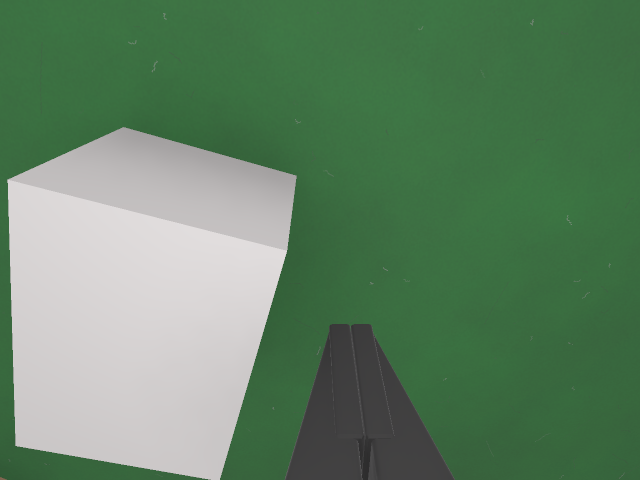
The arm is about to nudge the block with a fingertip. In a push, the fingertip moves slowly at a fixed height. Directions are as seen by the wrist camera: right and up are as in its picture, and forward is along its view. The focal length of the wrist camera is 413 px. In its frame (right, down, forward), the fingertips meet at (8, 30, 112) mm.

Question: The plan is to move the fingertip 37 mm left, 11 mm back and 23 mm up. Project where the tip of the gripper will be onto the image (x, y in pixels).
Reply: (198, 270)

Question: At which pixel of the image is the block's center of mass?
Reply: (169, 297)

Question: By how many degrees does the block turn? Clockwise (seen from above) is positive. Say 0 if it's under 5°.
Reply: -27

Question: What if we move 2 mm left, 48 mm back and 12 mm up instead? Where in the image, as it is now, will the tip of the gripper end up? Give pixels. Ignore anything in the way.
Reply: (358, 354)

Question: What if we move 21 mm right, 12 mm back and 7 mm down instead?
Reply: (438, 391)
